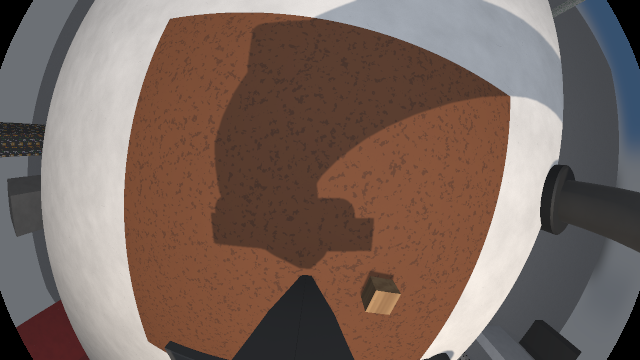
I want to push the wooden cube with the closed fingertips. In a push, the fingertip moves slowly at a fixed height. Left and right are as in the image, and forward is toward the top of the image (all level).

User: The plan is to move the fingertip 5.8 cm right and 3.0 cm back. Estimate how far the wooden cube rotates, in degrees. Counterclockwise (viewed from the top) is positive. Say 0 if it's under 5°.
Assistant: 51

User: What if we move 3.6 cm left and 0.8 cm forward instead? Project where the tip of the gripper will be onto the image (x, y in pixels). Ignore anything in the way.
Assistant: (258, 266)

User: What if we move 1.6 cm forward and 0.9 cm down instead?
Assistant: (306, 253)
